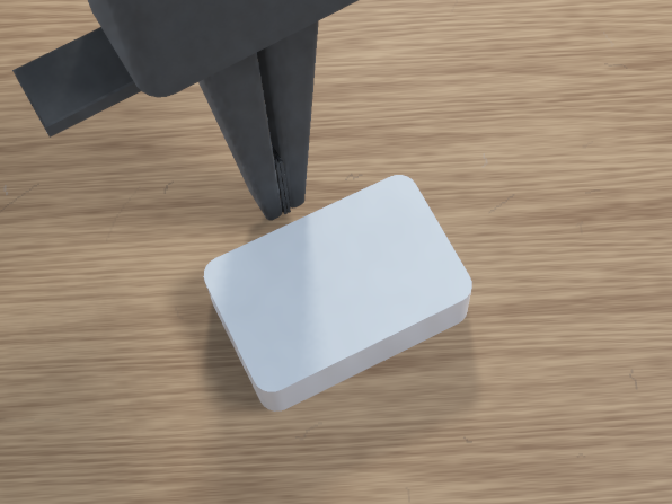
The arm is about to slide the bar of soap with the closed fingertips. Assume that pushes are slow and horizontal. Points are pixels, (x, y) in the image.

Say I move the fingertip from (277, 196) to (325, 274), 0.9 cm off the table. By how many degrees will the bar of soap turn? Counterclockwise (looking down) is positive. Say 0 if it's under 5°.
0
